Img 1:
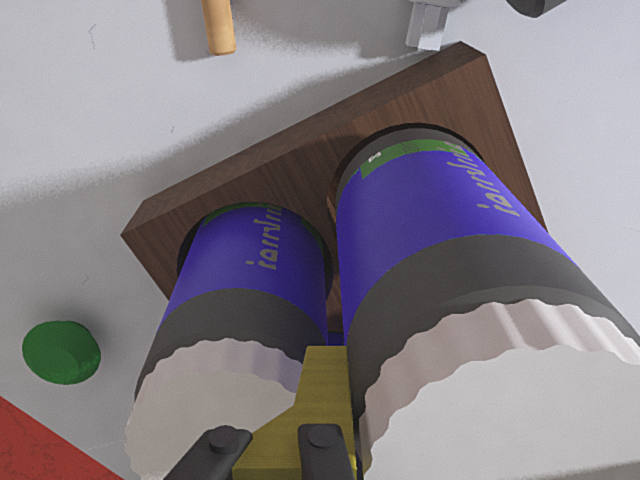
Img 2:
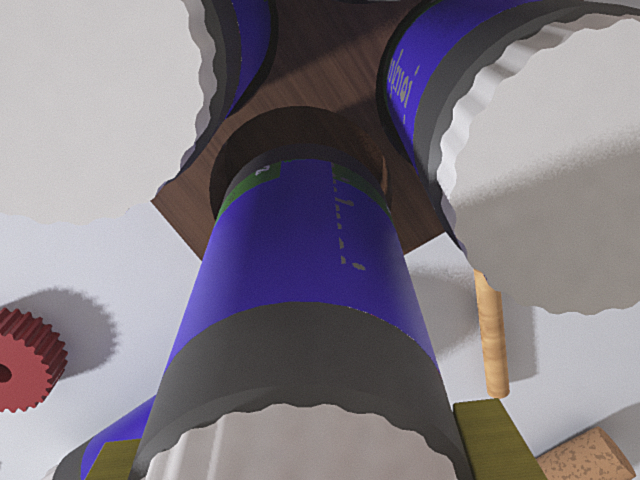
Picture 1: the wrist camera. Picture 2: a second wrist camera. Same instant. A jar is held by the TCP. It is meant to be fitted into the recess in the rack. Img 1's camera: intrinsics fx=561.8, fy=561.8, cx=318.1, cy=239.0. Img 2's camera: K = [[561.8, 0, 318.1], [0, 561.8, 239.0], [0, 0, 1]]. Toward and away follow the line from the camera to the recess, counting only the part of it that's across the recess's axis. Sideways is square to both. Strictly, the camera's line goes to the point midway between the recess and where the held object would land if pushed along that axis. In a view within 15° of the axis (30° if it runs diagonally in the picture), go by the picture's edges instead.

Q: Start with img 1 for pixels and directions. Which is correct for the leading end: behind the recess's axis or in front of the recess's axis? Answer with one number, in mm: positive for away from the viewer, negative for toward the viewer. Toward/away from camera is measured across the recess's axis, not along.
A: -4.7
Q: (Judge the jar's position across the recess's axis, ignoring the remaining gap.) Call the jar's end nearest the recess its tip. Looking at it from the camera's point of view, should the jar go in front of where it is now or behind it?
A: behind
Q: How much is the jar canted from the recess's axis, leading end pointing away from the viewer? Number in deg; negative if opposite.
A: 2
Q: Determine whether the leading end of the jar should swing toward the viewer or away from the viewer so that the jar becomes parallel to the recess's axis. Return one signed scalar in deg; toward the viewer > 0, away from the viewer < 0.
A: 2
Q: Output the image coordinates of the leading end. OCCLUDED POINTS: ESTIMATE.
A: (411, 202)
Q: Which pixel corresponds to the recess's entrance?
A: (409, 204)
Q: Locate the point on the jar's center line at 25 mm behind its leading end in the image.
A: (423, 232)
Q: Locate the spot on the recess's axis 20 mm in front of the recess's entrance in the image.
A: (419, 227)
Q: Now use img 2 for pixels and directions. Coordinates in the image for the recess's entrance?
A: (300, 197)
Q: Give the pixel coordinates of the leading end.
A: (305, 221)
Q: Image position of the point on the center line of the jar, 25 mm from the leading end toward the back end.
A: (304, 260)
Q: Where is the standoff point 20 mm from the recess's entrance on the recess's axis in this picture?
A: (298, 221)
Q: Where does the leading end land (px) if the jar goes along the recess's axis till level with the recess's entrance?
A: (306, 210)
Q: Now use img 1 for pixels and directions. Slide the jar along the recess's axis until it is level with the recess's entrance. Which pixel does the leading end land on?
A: (407, 192)
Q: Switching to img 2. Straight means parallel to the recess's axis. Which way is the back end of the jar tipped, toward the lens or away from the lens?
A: Away from the lens
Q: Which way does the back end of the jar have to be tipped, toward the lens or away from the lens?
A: Toward the lens
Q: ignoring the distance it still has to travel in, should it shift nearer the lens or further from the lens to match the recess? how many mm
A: nearer the lens, 4.3 mm
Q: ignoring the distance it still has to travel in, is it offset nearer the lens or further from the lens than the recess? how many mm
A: further from the lens, 4.3 mm
